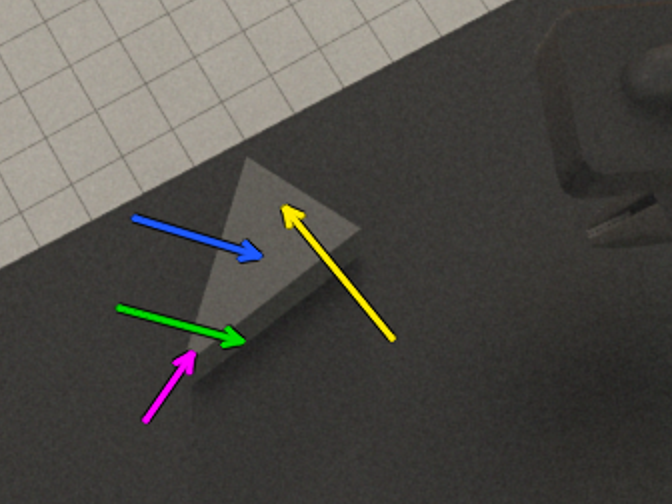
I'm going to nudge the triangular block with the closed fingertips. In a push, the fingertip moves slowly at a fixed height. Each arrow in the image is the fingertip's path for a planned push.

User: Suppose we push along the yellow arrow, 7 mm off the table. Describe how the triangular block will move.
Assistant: It slides, and turns counterclockwise by about 50° (seen from above).
